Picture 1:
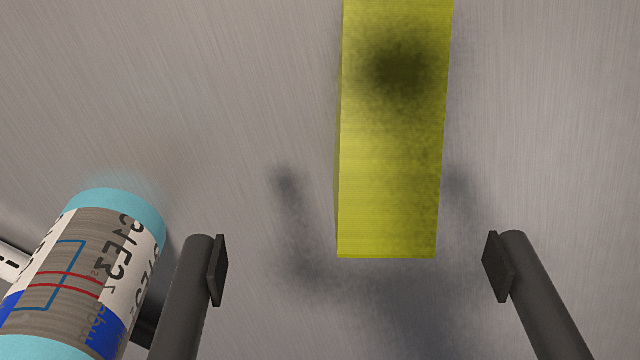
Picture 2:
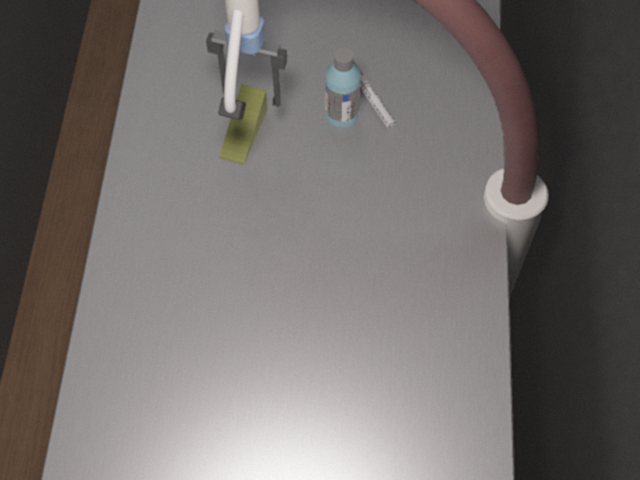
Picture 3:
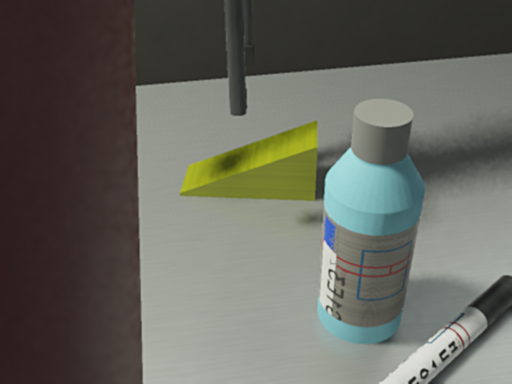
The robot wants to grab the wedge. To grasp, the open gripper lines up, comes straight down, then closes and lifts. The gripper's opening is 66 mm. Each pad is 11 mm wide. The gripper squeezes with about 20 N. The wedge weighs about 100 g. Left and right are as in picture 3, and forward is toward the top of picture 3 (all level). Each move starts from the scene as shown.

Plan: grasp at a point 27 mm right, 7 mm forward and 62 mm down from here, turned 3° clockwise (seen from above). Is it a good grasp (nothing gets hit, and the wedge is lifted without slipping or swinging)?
Yes.

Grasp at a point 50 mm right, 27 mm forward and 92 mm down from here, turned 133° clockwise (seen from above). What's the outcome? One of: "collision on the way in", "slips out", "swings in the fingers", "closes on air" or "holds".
slips out

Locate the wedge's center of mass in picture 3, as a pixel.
(268, 167)

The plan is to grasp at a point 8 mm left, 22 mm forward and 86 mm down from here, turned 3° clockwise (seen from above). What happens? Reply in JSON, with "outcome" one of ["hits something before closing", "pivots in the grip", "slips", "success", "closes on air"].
{"outcome": "success"}

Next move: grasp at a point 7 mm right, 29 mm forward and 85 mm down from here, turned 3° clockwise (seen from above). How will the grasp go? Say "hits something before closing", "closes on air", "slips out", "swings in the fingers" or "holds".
holds

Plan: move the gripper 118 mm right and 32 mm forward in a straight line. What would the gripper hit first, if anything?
Nothing

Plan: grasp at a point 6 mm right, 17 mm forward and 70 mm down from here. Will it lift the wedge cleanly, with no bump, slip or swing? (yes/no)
yes

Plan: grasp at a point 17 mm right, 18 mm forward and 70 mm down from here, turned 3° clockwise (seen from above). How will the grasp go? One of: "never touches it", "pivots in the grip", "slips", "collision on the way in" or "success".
success

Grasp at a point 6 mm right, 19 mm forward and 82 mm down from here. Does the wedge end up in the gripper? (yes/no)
yes
